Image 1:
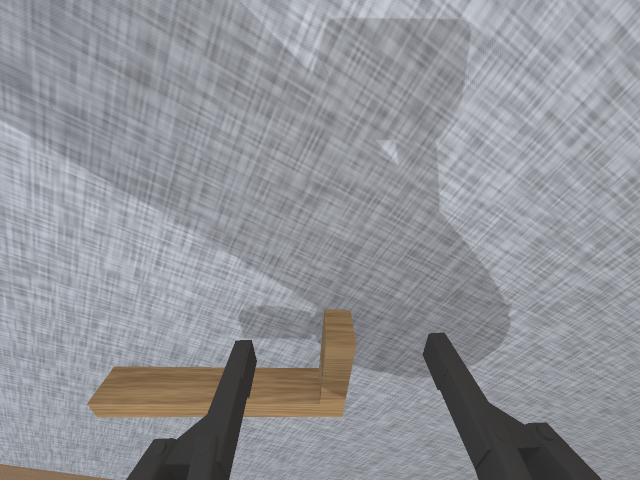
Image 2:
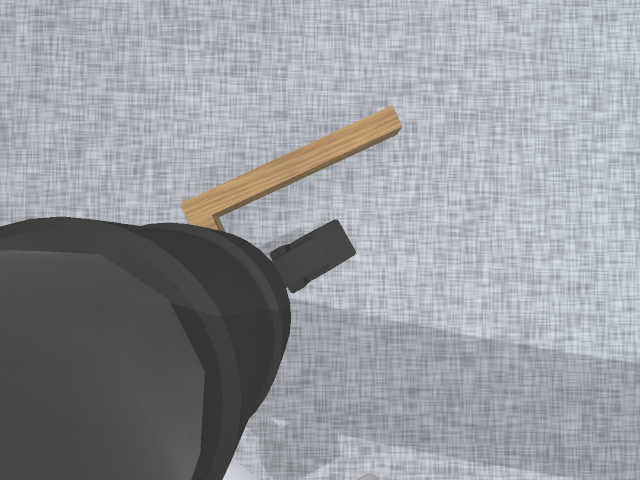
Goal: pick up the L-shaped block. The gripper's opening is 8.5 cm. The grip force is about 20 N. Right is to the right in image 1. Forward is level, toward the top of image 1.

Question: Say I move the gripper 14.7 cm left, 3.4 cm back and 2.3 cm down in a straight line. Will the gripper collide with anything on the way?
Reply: Yes.
